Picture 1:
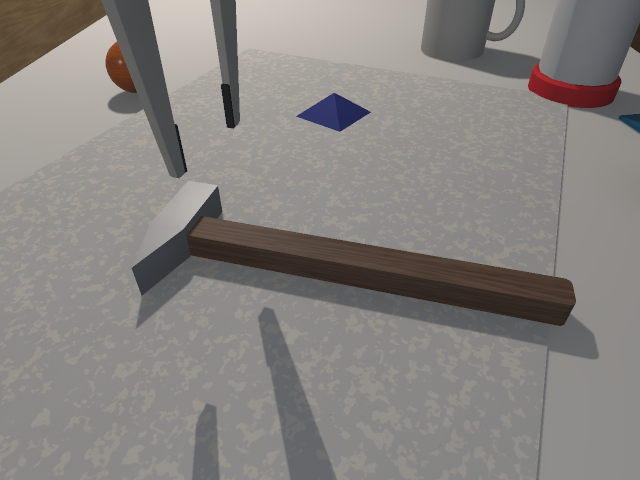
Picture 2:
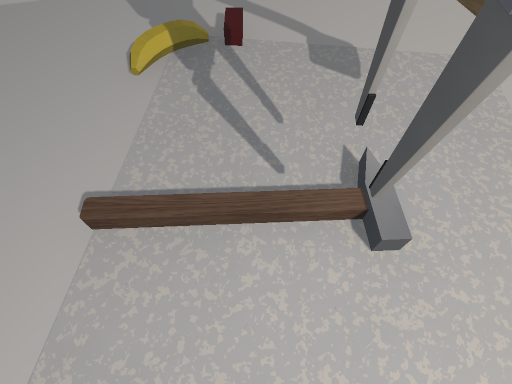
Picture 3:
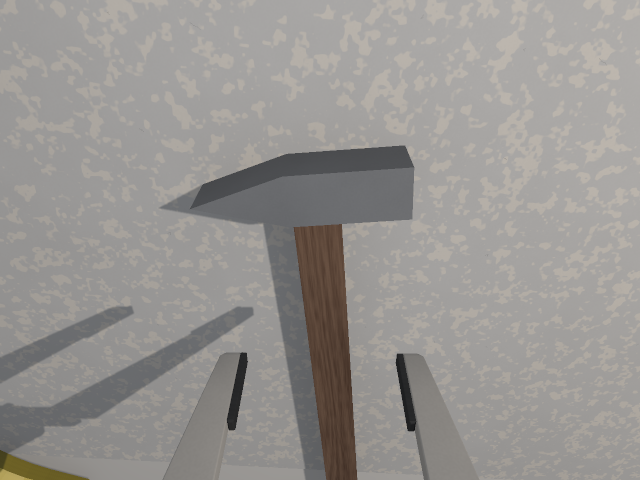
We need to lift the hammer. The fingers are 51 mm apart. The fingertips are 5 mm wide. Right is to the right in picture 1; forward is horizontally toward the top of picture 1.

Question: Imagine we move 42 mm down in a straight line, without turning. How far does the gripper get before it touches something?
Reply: All the way
